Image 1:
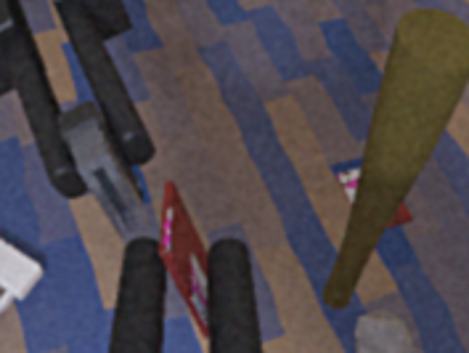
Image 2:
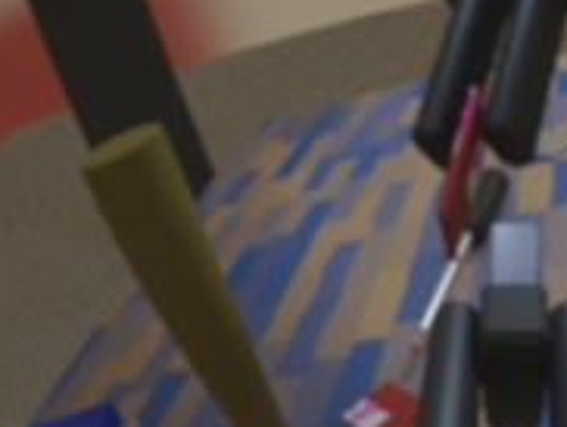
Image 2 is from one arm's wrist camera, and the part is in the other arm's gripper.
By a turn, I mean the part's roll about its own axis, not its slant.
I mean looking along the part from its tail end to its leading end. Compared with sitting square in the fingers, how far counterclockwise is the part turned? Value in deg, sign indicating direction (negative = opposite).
23
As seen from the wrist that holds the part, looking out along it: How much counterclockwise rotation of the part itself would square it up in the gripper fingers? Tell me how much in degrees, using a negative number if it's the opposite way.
-23
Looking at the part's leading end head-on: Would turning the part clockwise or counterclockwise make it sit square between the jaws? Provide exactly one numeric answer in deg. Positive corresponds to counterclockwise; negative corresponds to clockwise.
23
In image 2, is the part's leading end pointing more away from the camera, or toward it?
Toward
